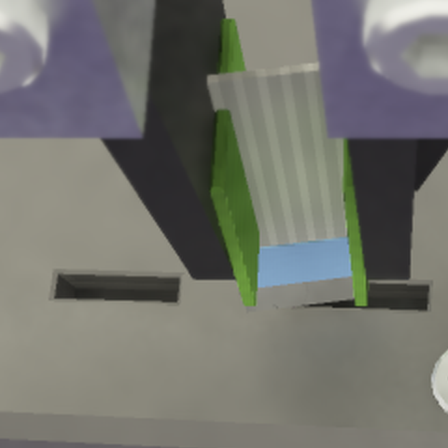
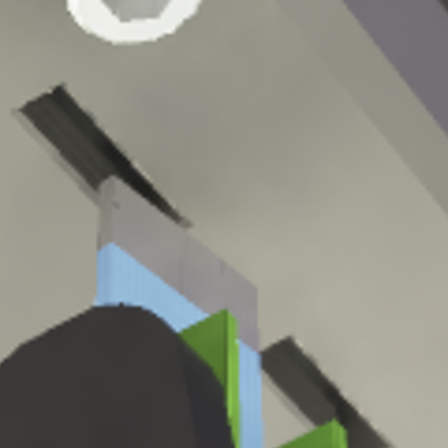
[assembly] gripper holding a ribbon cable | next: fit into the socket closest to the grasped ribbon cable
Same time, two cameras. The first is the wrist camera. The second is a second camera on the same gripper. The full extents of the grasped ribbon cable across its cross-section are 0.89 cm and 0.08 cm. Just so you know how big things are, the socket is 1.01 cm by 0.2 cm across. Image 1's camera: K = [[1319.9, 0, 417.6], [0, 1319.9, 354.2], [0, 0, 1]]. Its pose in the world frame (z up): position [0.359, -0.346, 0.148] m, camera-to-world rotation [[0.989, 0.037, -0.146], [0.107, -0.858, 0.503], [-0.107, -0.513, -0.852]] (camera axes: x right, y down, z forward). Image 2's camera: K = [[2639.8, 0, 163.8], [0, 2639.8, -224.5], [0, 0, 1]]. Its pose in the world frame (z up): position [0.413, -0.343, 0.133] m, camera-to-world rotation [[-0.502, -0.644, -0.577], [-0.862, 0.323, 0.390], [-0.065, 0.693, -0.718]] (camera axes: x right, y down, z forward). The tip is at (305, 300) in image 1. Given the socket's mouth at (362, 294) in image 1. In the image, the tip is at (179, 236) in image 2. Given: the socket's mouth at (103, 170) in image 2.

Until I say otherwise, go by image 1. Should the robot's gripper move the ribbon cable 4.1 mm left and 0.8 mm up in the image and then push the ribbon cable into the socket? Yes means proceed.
No. That move goes the wrong way. Tilt the ribbon cable's rear end 8° left and 7° down in the image, pivoting on its tip. Roll it 12° clockwise, as seen from its rear end. Shift the ribbon cable 4.1 mm right and 0.8 mm up in the image. Then slide it straight in.

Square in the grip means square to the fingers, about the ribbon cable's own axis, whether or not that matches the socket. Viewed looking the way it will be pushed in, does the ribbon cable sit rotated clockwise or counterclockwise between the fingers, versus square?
counterclockwise

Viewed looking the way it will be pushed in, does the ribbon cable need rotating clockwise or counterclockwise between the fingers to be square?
clockwise
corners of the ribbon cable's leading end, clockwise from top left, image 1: (245, 302), (363, 288), (364, 297), (246, 312)
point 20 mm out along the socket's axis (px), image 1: (306, 197)
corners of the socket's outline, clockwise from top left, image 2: (19, 113), (61, 89), (184, 224), (144, 247)
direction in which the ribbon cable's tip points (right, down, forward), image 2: [0.00, -0.56, 0.83]
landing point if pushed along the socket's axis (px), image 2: (172, 211)
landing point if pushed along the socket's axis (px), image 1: (309, 306)

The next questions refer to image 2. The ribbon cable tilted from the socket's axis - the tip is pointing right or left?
right
